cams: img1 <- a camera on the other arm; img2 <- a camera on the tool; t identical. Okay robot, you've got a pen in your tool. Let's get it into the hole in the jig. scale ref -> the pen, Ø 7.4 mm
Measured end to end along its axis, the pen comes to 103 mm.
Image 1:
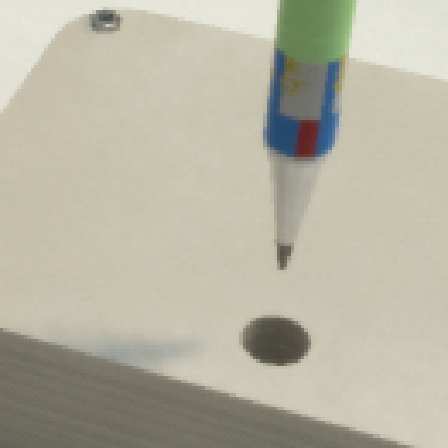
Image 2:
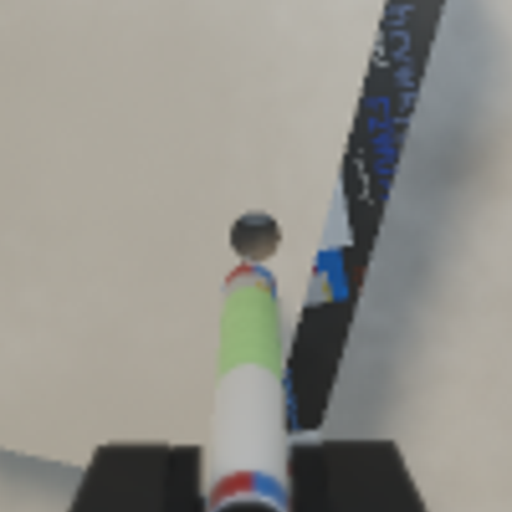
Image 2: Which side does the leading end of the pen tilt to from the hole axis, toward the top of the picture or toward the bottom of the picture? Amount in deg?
0°
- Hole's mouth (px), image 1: [275, 340]
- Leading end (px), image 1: [281, 268]
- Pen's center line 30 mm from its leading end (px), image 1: [312, 41]
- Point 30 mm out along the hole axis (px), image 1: [305, 129]
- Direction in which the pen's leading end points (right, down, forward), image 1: [-0.02, 0.74, 0.67]
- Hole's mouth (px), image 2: [255, 236]
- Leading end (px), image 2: [250, 255]
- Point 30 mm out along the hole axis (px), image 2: [254, 289]
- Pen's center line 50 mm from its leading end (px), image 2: [249, 366]
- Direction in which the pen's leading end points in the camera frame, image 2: [0.00, -0.43, 0.90]
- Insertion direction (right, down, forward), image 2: [0.00, -0.42, 0.91]
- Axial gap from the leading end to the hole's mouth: 10.3 mm
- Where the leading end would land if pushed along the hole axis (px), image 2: [251, 239]
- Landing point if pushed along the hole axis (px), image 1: [272, 335]
